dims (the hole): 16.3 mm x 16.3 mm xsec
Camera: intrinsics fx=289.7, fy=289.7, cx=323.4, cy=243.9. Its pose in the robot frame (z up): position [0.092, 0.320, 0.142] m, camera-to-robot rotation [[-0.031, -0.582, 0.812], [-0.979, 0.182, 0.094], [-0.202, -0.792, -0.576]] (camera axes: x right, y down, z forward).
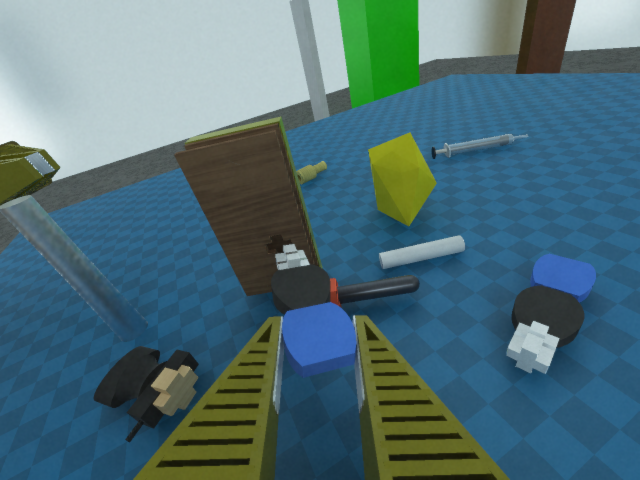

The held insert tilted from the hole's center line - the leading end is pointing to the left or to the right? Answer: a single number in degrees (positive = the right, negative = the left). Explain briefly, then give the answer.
Leading end at [289, 256]
50 mm back along its center line: [310, 314]
If it were straight, that would be at [281, 328]
The difference has a component of 26.0 px to the right
At about 2.37 px/mm, that's 26.0 / 2.37 = 11.0 mm
Its back end leans asin(11.0 / 50) = 13° that way, so its leading end points to the left
So: -13
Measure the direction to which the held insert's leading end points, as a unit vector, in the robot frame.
[0.96, 0.27, -0.08]
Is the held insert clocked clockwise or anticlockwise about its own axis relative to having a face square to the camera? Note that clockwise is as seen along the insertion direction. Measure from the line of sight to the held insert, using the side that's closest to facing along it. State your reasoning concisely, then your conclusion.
Across its leading end, its midline runs from [276, 258] to [302, 254]
Square to the camera, that would run from [277, 260] to [301, 251]
So it's rolled about 13° clockwise
So: clockwise
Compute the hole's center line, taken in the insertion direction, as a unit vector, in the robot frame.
[1.00, 0.00, 0.00]
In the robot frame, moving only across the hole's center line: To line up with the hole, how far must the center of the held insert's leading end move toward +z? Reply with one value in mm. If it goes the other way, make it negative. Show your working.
Move to the right ≈ -6.6 mm, along [0.00, -0.93, -0.38]
Move further from the camera ≈ 3.6 mm, along [0.00, 0.38, -0.93]
z: -6.6 × -0.38 + 3.6 × -0.93 = -0.8 mm
So: -0.8
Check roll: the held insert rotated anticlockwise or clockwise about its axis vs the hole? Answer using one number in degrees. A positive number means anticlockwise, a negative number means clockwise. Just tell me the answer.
-11
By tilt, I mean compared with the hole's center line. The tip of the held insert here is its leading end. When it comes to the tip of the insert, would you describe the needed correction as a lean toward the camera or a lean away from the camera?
Toward
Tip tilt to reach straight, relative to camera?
10° toward the camera.
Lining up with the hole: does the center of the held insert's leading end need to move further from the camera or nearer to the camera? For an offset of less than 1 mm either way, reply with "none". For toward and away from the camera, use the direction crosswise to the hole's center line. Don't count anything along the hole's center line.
further
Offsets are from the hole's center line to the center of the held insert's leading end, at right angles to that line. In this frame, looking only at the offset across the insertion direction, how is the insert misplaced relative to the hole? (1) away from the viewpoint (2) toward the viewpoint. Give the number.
2
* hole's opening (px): [279, 246]
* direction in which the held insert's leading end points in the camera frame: [-0.28, -0.45, 0.85]
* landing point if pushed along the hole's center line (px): [290, 243]
